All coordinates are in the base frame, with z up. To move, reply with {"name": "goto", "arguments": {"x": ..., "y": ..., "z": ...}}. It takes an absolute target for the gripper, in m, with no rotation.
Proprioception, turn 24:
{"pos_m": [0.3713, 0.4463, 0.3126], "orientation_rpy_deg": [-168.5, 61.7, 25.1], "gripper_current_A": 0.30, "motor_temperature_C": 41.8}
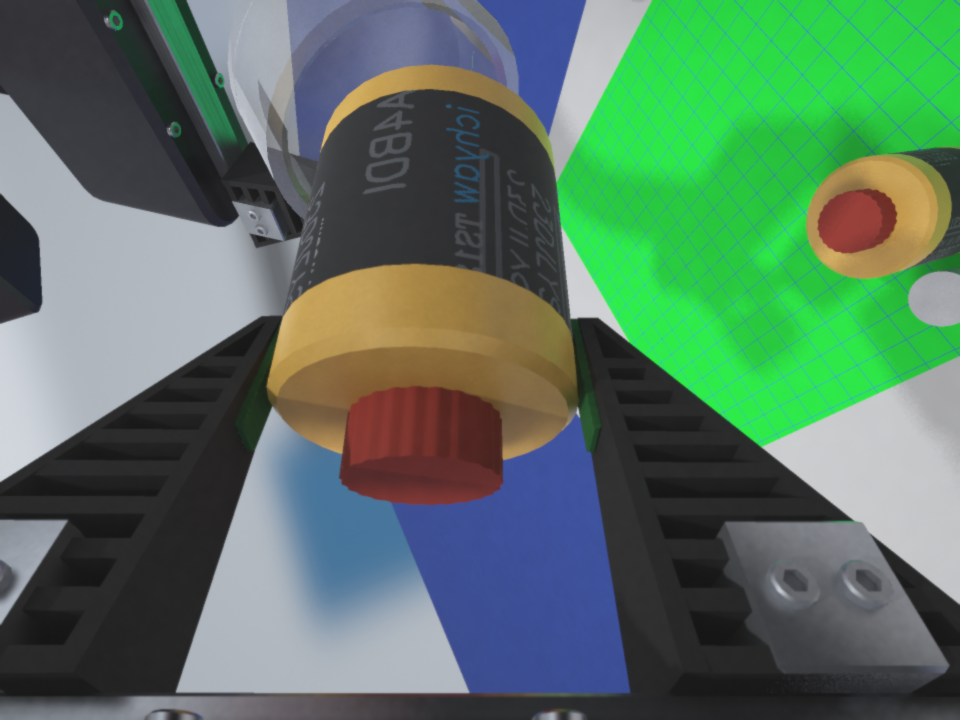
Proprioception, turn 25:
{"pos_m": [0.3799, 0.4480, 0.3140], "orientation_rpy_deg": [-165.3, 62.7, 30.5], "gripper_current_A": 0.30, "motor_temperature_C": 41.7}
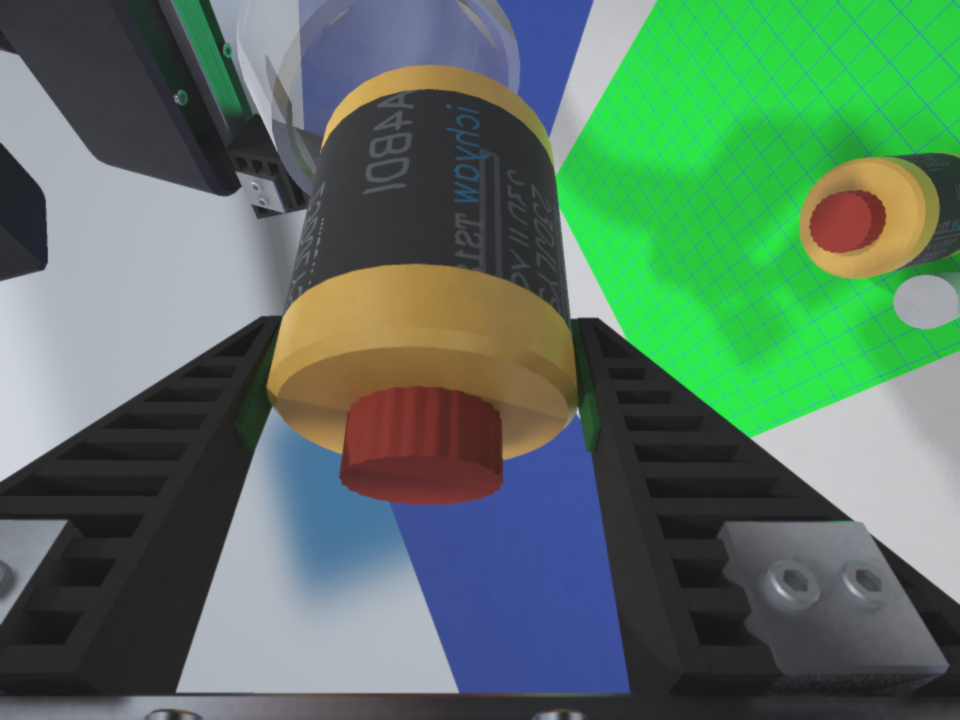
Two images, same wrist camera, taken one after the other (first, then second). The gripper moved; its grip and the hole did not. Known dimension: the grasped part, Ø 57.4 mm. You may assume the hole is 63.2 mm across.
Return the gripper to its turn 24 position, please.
{"name": "goto", "arguments": {"x": 0.3713, "y": 0.4463, "z": 0.3126}}
